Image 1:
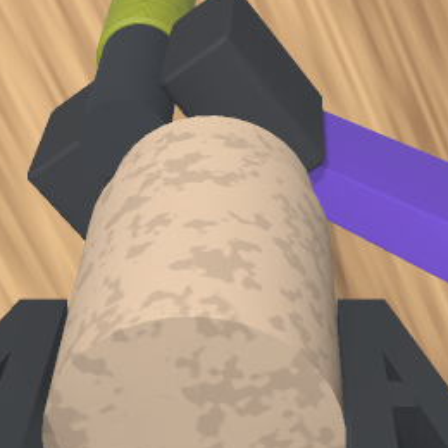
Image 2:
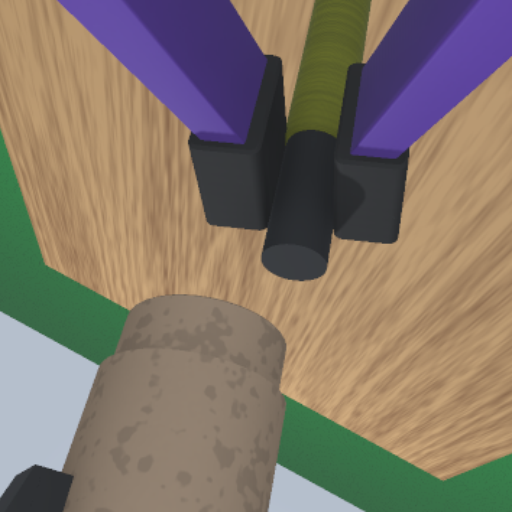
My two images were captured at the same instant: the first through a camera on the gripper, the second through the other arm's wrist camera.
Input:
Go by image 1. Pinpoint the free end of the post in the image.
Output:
(123, 140)
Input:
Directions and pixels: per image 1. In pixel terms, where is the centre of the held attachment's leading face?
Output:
(212, 208)
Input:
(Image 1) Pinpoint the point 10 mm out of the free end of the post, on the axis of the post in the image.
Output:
(115, 180)
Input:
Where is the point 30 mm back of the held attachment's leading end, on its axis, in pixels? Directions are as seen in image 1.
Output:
(199, 377)
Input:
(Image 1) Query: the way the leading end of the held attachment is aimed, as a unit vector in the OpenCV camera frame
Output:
[0.00, -0.50, 0.87]
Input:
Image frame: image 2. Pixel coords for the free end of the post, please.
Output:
(294, 263)
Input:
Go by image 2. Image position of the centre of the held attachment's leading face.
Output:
(207, 334)
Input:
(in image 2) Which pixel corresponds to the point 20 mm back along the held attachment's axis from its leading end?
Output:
(167, 487)
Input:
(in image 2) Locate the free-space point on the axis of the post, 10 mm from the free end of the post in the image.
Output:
(283, 319)
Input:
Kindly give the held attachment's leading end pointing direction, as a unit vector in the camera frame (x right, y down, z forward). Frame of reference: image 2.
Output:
[0.11, -0.76, 0.64]
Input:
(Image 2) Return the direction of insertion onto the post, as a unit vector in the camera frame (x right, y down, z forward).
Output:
[0.11, -0.76, 0.64]
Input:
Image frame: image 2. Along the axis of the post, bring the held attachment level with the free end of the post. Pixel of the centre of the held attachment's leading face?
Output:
(233, 234)
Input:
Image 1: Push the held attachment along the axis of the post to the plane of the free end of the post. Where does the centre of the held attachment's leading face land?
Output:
(217, 138)
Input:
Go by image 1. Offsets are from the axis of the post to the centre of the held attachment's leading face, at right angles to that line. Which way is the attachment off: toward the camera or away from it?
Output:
Toward the camera, 2.1 mm.
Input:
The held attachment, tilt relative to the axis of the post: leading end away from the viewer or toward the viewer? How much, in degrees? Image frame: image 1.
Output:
0 degrees
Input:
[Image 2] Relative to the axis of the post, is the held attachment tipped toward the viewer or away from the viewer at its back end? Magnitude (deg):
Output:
0 degrees
